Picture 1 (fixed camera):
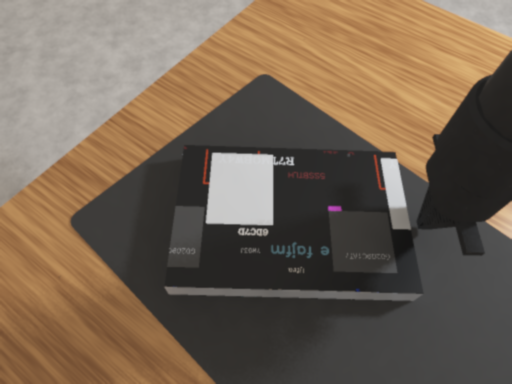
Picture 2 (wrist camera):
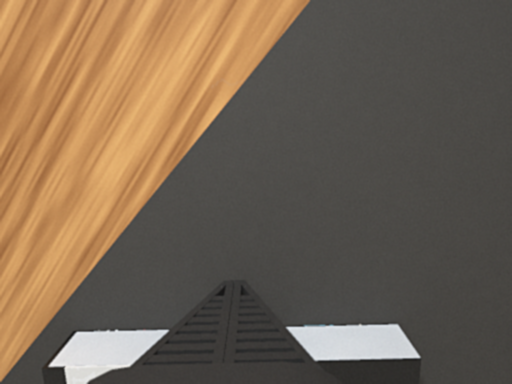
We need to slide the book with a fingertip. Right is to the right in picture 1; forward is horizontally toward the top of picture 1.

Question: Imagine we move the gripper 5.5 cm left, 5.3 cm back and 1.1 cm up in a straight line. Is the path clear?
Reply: No
